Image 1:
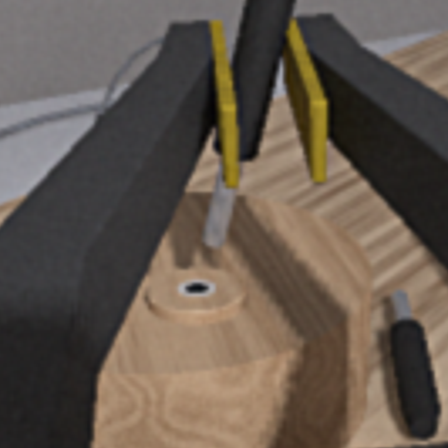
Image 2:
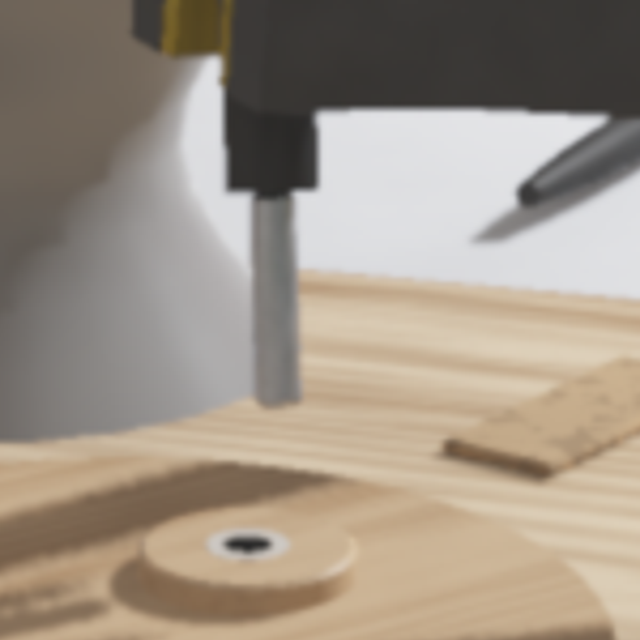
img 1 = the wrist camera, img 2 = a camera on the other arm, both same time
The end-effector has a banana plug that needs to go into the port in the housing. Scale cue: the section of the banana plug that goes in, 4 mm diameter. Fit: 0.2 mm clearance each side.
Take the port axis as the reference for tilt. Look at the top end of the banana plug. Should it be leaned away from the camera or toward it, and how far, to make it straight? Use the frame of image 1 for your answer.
Away from the camera, 4.2 degrees

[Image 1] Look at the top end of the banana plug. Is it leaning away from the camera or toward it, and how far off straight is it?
Toward the camera, 4.2 degrees

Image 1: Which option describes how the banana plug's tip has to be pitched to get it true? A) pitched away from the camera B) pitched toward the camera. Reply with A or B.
B

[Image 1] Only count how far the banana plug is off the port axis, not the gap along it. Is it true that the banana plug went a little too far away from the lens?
No

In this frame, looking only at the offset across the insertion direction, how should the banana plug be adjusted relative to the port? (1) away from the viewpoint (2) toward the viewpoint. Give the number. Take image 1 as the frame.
1

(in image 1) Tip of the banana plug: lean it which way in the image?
Right

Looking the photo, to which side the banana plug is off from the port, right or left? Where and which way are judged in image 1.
Right

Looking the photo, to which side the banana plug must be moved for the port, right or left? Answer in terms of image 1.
Left
